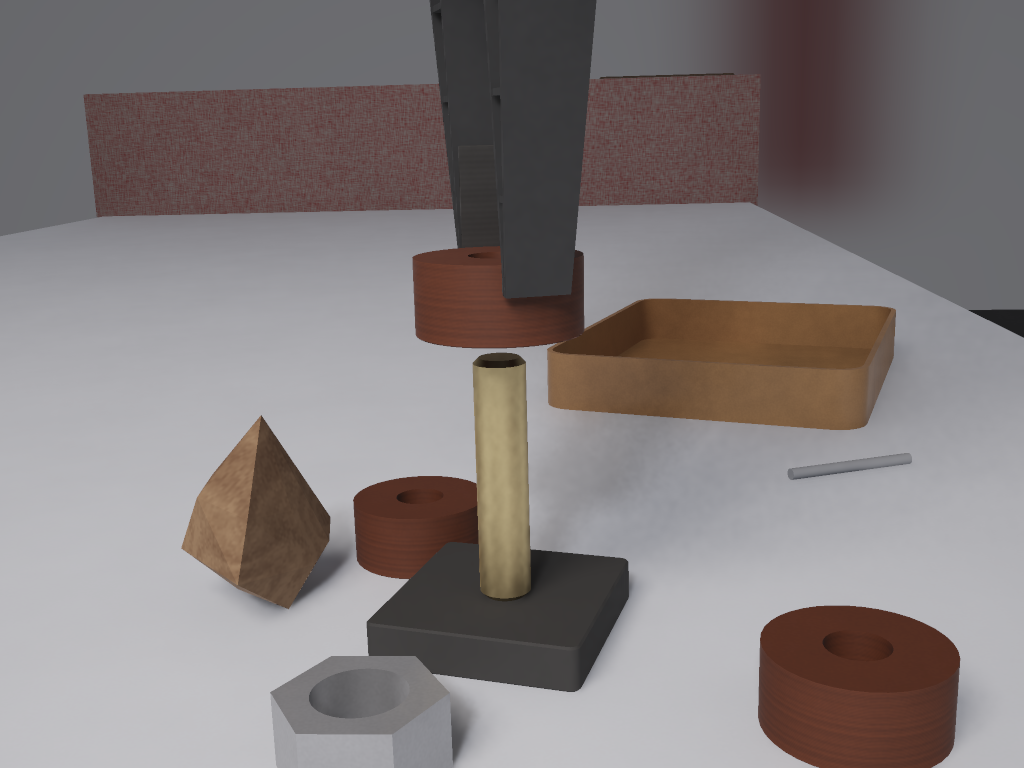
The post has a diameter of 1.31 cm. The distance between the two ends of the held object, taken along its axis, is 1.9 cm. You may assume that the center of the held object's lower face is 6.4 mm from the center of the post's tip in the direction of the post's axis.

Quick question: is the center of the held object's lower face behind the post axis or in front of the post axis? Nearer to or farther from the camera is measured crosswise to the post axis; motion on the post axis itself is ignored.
in front
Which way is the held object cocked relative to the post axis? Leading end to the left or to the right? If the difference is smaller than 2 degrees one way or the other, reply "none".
none
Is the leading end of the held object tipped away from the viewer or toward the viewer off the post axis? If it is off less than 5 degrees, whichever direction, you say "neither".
neither
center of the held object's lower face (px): (500, 332)
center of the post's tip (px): (498, 356)
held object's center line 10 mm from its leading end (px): (498, 291)
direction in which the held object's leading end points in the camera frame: [0.02, 0.97, 0.22]
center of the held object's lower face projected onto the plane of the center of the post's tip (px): (500, 358)
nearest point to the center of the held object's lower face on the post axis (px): (498, 330)
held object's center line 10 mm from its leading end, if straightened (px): (498, 291)
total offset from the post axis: 2.3 mm
